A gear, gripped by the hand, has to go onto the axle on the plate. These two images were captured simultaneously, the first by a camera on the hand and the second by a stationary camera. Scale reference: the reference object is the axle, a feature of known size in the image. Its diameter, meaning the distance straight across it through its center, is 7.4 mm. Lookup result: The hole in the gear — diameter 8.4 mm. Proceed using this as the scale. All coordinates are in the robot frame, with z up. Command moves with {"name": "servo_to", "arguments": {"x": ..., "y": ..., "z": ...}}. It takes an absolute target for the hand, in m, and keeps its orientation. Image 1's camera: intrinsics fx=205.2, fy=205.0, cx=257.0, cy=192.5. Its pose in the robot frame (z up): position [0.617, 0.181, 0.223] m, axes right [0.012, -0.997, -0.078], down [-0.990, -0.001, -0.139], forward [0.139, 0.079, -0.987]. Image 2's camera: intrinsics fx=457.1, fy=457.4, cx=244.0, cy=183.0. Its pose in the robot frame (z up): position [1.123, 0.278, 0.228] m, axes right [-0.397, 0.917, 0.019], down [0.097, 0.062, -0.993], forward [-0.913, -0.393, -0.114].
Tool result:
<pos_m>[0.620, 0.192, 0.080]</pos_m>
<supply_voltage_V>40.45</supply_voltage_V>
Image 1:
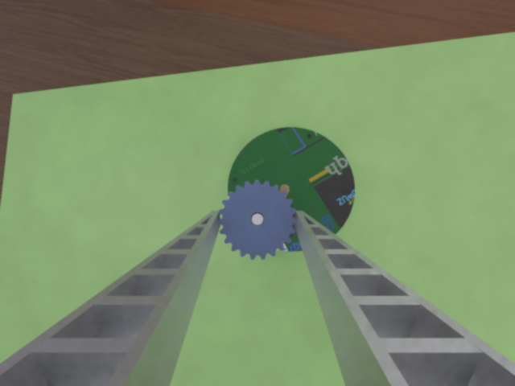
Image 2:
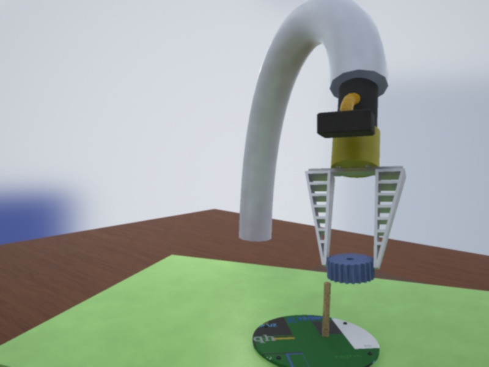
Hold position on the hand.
{"name": "servo_to", "arguments": {"x": 0.620, "y": 0.192, "z": 0.080}}
